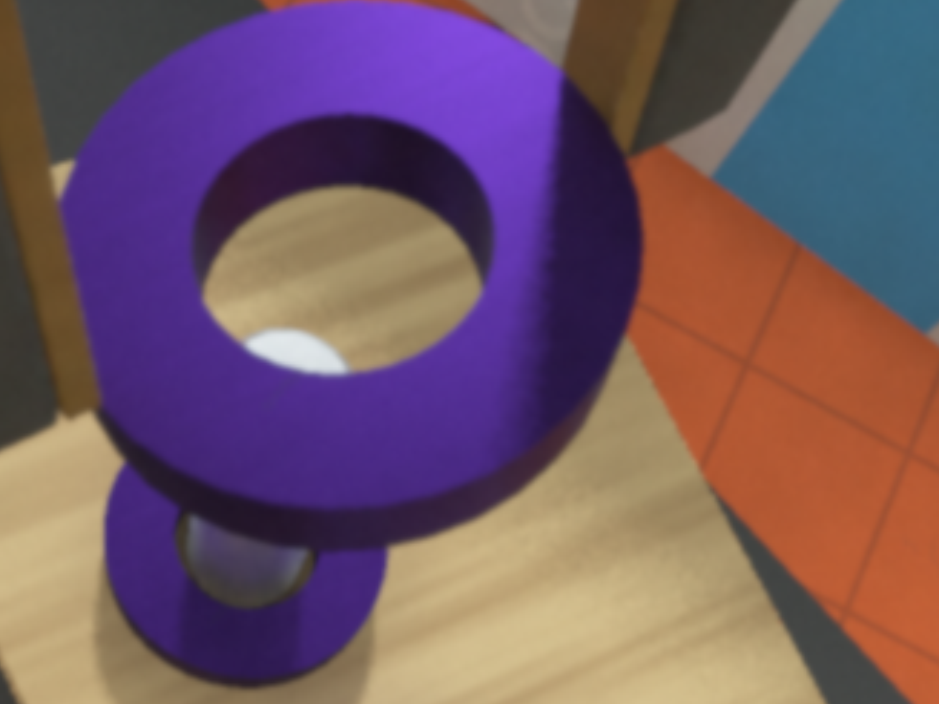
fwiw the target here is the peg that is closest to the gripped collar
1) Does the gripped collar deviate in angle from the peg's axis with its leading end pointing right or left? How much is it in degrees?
right, 12 degrees
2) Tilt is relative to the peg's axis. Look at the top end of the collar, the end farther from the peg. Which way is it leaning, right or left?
Left
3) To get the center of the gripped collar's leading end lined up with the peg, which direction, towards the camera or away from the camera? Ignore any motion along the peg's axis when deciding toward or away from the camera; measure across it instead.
away
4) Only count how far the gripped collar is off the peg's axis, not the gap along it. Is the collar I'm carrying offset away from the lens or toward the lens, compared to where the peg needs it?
It's offset toward the lens.
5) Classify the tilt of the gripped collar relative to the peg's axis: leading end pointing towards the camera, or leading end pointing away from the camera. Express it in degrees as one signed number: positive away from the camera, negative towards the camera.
-2
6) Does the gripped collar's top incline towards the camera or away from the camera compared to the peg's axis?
away
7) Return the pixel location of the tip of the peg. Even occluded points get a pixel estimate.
x=288, y=394
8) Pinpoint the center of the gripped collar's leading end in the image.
x=341, y=305
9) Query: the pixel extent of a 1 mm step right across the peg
14.6
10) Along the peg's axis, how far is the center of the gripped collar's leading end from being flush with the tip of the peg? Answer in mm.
20.1 mm
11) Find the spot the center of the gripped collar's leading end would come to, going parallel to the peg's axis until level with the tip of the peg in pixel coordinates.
x=281, y=491
